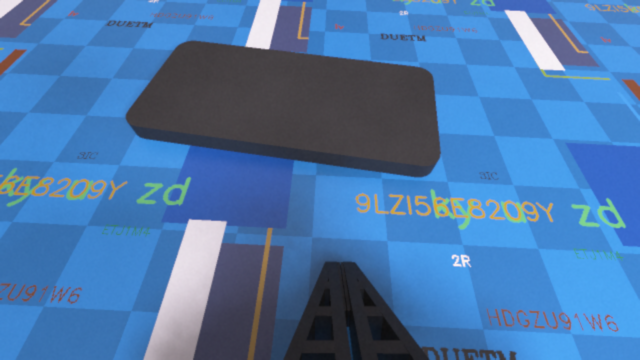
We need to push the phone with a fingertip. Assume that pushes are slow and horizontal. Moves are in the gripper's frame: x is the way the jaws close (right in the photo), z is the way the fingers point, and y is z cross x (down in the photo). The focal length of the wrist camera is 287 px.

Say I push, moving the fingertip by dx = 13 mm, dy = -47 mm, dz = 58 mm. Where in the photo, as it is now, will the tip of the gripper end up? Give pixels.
(360, 123)

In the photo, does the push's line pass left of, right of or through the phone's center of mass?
Right of it

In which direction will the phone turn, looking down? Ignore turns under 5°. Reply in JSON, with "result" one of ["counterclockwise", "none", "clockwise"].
{"result": "counterclockwise"}
